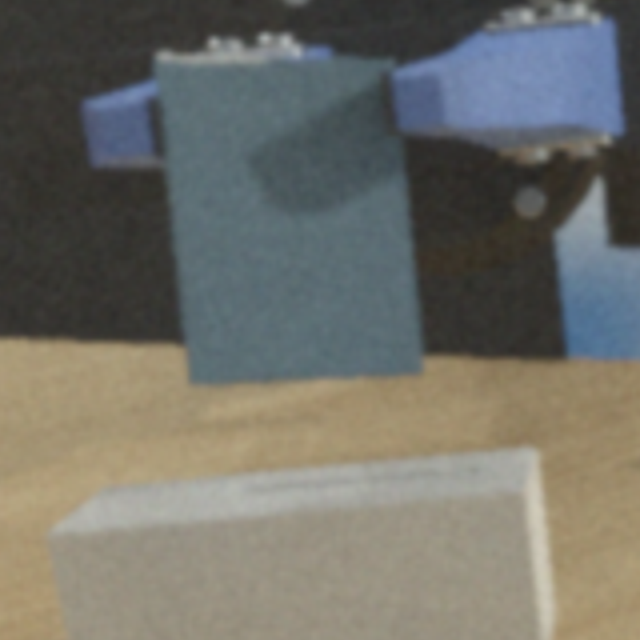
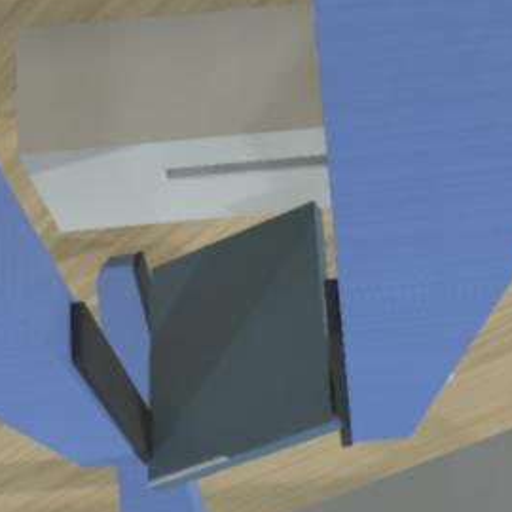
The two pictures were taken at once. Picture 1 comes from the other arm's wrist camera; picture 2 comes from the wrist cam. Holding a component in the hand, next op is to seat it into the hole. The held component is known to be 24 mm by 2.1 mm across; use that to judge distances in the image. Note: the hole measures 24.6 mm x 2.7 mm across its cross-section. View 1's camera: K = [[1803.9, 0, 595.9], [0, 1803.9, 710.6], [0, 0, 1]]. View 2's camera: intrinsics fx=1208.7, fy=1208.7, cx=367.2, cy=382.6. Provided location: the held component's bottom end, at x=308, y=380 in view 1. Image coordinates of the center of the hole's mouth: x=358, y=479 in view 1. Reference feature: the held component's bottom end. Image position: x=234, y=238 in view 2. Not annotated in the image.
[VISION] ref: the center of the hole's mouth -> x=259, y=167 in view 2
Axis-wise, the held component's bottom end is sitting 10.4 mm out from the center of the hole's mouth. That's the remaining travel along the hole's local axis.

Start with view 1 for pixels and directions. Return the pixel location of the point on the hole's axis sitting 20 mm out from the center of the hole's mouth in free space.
x=330, y=282

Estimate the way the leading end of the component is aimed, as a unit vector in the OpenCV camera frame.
[0.09, 0.99, 0.09]

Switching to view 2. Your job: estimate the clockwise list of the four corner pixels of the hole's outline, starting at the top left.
x=162, y=170, x=354, y=153, x=354, y=163, x=166, y=180

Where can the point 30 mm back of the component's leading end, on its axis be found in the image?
x=241, y=443

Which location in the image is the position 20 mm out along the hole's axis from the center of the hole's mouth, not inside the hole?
x=270, y=309

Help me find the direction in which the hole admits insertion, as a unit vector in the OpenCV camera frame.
[-0.09, -0.94, 0.32]

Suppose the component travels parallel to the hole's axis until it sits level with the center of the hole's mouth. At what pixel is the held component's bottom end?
x=229, y=165

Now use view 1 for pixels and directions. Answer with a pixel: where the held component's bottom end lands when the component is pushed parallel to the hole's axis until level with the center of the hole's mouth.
x=323, y=480

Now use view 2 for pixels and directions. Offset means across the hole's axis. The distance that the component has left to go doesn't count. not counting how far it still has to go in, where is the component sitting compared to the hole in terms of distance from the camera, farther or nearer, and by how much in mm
nearer, 1 mm

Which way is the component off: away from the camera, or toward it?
toward

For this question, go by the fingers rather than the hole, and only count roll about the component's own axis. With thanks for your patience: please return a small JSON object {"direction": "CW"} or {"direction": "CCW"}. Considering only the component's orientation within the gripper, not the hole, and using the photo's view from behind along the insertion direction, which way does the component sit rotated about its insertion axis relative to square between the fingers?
{"direction": "CCW"}

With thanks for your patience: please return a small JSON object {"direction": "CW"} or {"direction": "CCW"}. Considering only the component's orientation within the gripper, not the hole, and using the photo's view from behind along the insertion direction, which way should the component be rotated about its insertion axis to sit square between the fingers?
{"direction": "CW"}

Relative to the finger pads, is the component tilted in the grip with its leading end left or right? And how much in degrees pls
0 degrees

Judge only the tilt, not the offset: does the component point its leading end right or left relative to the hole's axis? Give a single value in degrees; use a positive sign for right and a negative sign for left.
1

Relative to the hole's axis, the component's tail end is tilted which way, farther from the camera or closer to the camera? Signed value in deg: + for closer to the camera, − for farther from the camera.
14

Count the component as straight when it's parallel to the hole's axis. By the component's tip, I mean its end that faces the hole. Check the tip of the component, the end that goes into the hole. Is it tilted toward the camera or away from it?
Away from it

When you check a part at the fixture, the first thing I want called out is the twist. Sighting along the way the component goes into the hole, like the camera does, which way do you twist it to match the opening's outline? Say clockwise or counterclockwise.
clockwise

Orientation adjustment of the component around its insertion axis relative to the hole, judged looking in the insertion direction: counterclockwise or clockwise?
clockwise

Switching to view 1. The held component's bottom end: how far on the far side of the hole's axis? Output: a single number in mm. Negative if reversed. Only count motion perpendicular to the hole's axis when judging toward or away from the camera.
2

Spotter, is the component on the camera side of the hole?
No

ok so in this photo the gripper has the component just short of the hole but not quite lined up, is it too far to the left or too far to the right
too far to the left

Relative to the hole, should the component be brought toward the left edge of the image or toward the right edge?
It should be brought toward the right edge.
